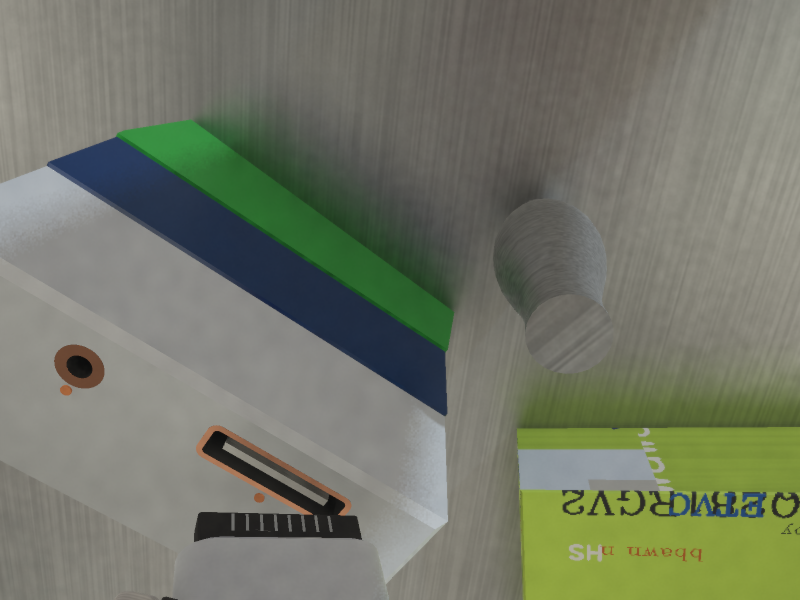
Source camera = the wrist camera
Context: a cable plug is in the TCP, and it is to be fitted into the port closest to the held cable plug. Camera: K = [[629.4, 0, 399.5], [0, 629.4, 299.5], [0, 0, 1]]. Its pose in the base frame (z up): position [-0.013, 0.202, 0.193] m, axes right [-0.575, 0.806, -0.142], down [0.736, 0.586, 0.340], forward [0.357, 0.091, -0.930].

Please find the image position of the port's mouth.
(274, 477)

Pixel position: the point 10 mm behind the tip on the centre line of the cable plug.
(282, 572)

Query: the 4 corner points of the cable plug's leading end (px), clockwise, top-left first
(198, 510), (357, 514), (350, 535), (193, 532)

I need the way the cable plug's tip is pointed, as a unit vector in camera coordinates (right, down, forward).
[-0.23, -0.51, 0.83]

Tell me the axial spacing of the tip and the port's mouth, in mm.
8.8 mm

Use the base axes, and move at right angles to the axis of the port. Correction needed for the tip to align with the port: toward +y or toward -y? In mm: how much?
-y, 3.6 mm

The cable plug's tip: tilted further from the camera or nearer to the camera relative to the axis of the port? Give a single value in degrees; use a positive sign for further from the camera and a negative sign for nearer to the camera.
-2.3

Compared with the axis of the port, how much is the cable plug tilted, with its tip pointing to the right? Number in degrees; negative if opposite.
-17.6

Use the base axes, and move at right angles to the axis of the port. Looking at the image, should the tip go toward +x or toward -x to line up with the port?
-x

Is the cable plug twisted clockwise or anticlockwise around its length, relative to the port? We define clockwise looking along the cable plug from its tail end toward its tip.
anticlockwise

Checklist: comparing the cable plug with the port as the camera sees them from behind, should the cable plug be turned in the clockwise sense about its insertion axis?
Yes

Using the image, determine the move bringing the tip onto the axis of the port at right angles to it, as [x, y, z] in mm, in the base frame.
[-0.8, -3.6, 0.4]

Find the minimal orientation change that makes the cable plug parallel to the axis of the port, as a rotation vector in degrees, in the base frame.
[17, 3, 0]

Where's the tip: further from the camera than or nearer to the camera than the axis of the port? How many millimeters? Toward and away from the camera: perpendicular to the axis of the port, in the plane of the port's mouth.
further, 1.8 mm
